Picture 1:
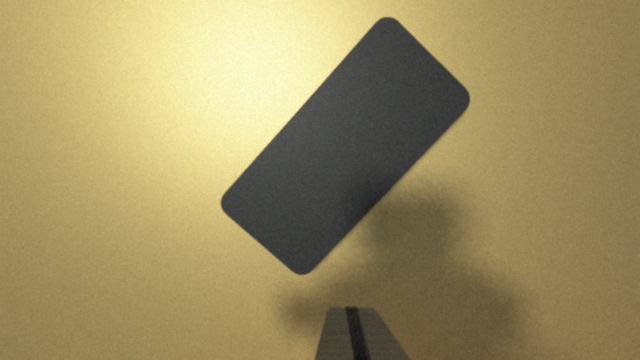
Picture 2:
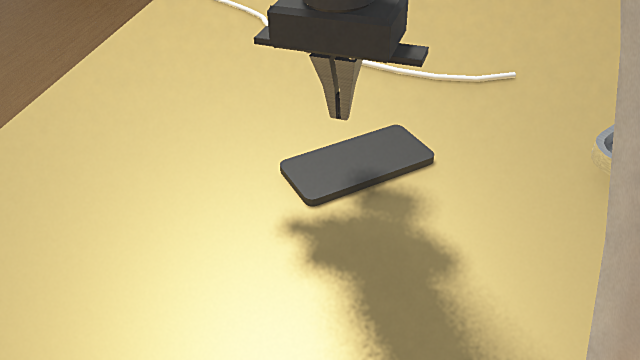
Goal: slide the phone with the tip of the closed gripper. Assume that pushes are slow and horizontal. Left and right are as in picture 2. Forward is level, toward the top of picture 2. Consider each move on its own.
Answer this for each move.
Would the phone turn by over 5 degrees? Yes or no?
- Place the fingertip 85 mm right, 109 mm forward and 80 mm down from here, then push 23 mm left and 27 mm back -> No
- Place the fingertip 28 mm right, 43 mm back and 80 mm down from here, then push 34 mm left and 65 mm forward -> Yes
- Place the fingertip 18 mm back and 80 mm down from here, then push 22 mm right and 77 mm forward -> Yes
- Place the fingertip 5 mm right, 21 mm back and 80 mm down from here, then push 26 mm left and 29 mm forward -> Yes
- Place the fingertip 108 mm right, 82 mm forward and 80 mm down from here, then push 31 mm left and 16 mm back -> No
